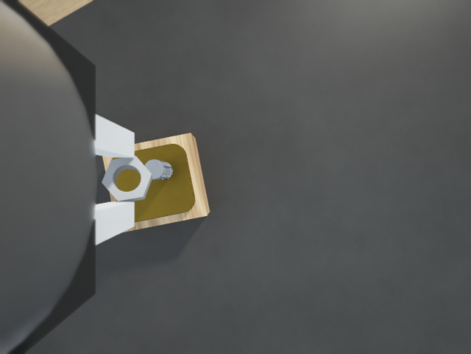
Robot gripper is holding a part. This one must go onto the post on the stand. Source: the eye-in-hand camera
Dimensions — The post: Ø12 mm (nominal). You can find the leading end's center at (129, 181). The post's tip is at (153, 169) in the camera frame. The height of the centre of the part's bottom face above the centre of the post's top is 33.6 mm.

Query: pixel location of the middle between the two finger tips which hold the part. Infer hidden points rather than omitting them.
(123, 179)

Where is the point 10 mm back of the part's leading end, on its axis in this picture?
(127, 178)

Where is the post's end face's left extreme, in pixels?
(143, 169)

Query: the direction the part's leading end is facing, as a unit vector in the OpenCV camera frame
[-0.18, 0.17, 0.97]

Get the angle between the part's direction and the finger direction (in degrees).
14

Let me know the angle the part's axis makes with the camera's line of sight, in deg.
11

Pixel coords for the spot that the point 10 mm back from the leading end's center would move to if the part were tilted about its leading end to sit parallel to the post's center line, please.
(122, 181)

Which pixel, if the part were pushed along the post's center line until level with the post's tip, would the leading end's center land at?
(146, 181)

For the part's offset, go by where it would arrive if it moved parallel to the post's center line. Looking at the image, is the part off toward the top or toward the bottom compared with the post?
It's off toward the bottom of the image.

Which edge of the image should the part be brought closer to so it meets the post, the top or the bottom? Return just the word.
top

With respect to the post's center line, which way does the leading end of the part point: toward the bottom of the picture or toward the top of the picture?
down

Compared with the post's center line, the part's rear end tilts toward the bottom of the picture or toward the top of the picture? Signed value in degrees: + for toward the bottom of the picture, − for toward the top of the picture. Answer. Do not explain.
-10

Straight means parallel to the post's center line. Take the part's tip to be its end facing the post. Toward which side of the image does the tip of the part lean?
Left

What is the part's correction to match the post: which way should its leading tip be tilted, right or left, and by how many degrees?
Right, 10 degrees

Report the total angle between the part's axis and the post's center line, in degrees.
14
